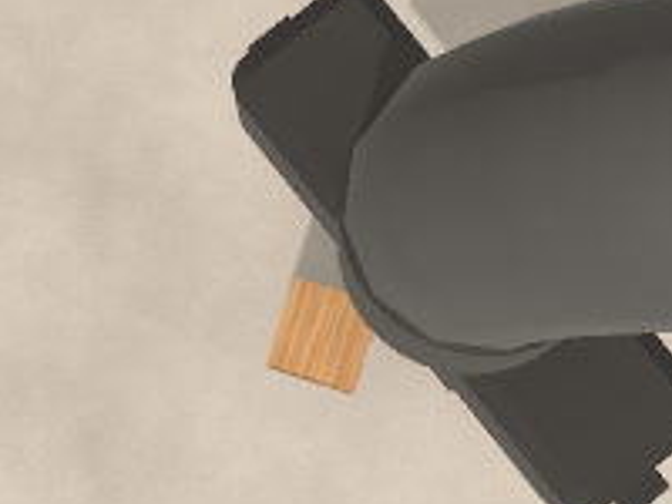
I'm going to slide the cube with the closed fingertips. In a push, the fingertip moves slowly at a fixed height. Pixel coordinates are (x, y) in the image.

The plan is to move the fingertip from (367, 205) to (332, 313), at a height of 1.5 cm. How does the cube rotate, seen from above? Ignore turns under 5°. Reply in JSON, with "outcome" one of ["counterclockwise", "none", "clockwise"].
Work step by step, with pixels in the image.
In the image, it goes mostly down.
The center of mass is at (324, 336).
The push's line passes through the center of mass.
Pushing down, through the center of mass, slides it with almost no turn.
Answer: {"outcome": "none"}
